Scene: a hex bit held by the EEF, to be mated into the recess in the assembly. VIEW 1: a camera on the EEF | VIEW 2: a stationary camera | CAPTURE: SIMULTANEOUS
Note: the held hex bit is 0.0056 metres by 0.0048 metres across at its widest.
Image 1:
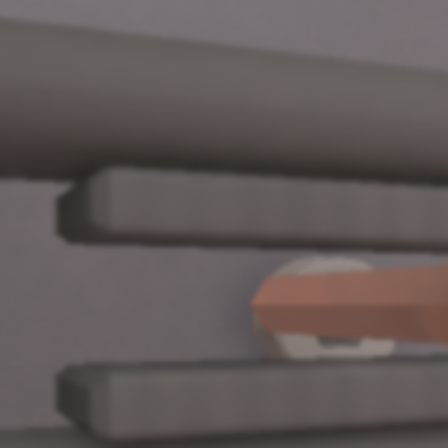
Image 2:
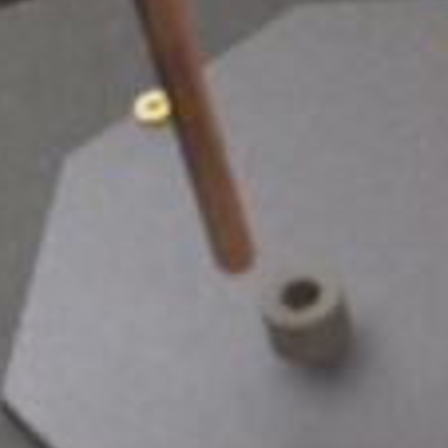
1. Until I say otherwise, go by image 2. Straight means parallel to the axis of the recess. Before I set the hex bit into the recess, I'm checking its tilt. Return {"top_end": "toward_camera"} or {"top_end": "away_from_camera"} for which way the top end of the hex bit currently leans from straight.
{"top_end": "away_from_camera"}

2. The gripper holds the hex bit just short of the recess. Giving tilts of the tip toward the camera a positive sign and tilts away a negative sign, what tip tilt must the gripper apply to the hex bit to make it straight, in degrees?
-3°

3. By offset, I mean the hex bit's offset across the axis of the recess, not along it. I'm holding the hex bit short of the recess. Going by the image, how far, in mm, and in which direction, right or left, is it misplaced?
7.0 mm, left
